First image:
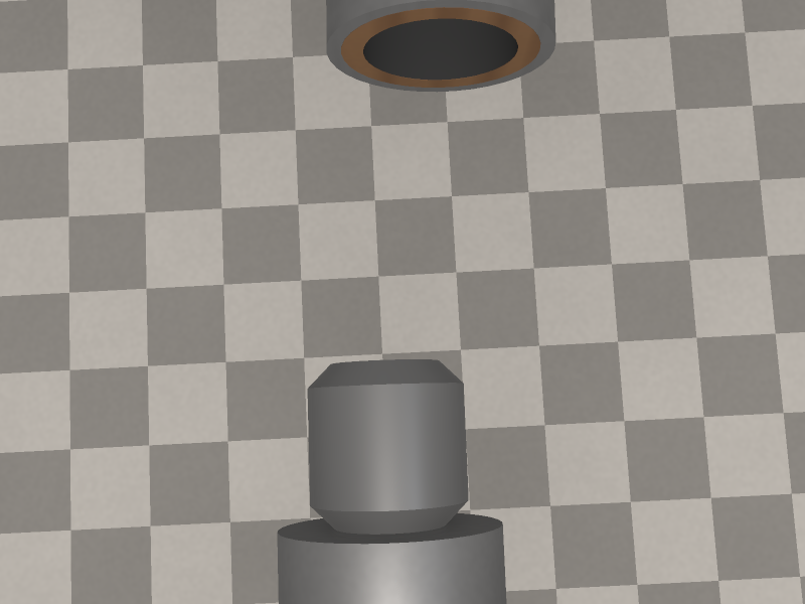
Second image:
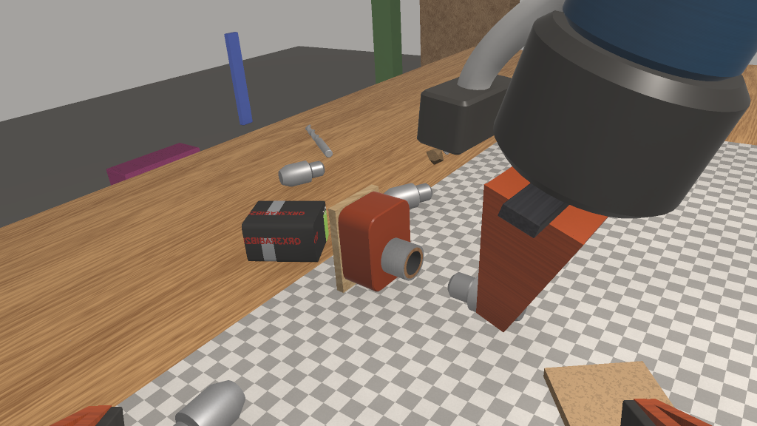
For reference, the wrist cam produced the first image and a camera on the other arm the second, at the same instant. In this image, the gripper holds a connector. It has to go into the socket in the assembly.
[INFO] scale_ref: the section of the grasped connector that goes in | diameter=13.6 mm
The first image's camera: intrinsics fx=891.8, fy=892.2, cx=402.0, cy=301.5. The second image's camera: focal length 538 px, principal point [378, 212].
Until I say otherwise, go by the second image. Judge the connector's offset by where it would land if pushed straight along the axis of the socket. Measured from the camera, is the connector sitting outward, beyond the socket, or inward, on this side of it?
Inward
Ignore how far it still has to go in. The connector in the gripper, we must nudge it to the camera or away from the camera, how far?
Away from the camera, 4.3 mm.
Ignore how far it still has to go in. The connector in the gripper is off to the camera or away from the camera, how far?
To the camera, 4.3 mm.
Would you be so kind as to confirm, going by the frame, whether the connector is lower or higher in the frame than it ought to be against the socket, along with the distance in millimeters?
Lower, 3.2 mm
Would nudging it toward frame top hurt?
No
